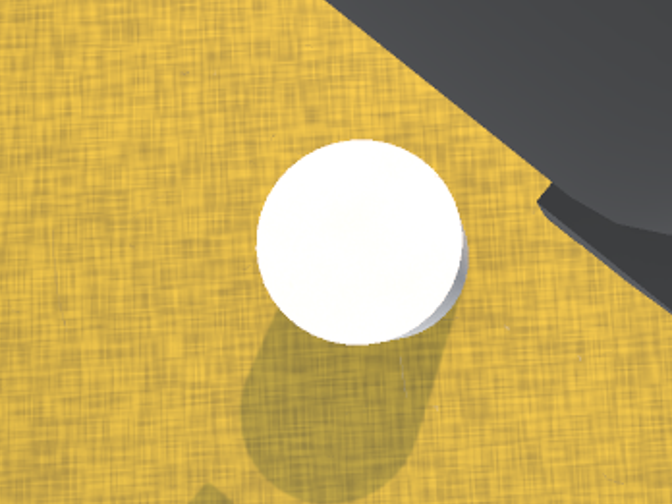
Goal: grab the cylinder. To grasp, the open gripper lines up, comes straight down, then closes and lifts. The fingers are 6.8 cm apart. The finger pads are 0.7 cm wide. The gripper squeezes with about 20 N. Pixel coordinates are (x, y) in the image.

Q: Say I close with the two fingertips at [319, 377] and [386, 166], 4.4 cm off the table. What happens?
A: A finger hits the cylinder on the way in.
